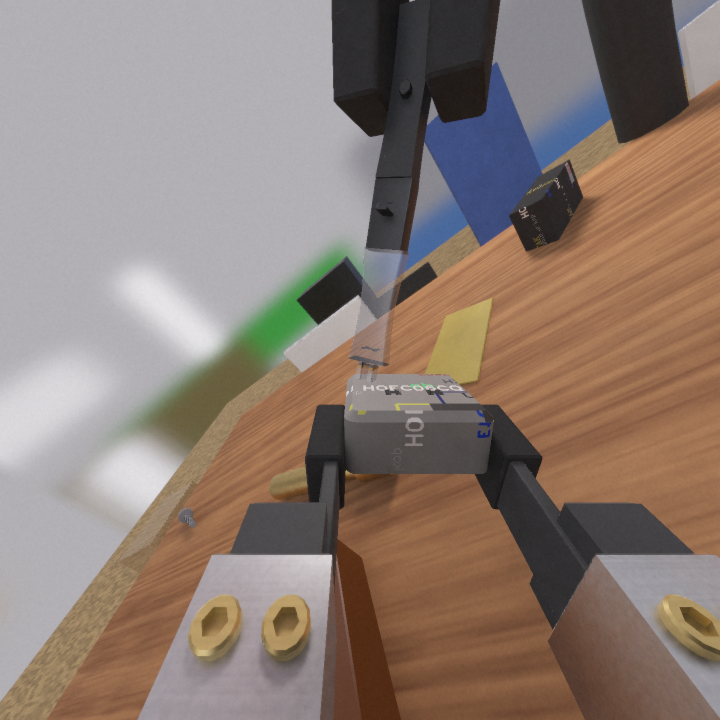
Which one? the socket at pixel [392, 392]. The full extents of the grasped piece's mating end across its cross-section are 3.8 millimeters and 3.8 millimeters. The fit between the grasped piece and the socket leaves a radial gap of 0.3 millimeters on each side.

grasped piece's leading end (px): (366, 379)
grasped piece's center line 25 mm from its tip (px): (383, 270)
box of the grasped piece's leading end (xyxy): [355, 375, 376, 382]
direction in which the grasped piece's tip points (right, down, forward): [-0.14, 0.96, 0.24]
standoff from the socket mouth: 7.3 mm
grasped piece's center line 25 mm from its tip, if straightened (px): (367, 269)
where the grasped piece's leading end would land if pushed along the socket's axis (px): (365, 407)
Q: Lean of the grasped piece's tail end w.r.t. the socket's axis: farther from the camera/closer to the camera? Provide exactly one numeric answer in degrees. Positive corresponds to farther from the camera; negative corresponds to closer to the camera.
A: 1
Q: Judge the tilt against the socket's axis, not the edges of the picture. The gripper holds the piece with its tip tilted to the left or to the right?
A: The tip is tilted to the left.
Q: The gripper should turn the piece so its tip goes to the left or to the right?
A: So the tip goes to the right.
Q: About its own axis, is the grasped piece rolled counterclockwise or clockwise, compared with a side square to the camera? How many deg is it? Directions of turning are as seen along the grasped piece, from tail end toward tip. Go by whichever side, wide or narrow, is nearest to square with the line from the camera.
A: Hard to tell from this view: probably between 45° clockwise and 16° clockwise. A closer look or another angle would help.
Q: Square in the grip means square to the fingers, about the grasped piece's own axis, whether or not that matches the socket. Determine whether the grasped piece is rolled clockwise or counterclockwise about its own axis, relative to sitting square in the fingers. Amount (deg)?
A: Hard to tell from this view: probably between 25° clockwise and 5° counterclockwise. A closer look or another angle would help.
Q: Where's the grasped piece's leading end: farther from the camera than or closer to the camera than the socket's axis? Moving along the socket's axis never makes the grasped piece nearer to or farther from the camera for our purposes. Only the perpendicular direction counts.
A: closer
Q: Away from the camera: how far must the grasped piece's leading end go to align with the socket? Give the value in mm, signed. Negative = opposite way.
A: 11.0
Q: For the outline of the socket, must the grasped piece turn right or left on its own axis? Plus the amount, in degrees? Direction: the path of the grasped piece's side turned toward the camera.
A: Hard to tell from this view: somewhere between 19° right and 49° right. I'd look again from closer, or from another side.
